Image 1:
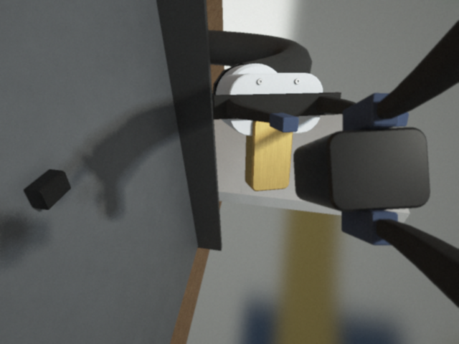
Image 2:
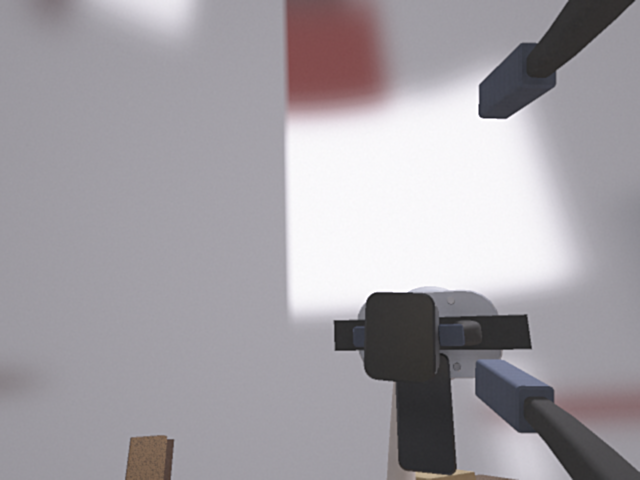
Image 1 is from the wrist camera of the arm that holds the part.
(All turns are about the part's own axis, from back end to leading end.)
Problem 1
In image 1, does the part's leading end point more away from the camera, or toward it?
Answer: away
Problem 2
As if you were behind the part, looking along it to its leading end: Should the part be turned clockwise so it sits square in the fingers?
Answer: yes
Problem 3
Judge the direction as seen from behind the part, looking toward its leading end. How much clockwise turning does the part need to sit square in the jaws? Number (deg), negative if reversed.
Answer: 4
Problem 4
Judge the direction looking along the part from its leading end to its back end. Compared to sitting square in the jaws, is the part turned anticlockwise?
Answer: no
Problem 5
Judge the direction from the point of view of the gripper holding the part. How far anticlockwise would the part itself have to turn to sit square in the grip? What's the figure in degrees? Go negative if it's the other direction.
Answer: -4
